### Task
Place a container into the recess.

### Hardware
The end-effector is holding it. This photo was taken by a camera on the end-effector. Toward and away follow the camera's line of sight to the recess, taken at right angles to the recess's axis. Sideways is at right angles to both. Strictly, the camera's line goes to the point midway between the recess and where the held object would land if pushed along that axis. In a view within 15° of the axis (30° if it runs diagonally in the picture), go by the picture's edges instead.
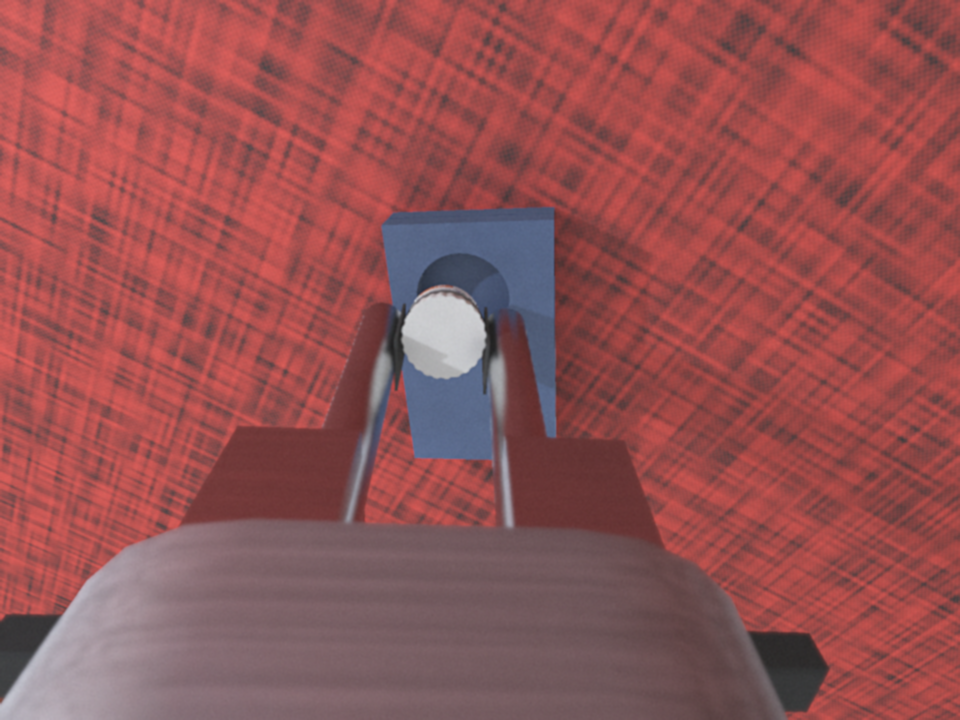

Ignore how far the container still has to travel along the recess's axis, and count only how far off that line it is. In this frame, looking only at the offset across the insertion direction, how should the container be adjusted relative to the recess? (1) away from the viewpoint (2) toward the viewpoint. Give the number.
2
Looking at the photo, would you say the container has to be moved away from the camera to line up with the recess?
No
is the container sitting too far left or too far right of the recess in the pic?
too far left
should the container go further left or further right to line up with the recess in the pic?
further right
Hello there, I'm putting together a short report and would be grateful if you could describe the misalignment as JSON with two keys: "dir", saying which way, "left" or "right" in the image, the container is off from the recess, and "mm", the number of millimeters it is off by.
{"dir": "left", "mm": 2.8}
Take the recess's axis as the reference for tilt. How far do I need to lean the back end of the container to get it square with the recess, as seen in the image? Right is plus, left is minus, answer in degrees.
-2°
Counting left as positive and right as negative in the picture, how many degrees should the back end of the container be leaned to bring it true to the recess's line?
2°
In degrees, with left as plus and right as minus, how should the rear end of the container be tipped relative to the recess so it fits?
+2°
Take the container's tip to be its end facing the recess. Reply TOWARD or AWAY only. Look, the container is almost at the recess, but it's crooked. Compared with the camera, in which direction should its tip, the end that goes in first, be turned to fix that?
TOWARD
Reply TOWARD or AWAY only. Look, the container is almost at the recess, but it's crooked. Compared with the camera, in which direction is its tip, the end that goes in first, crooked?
AWAY
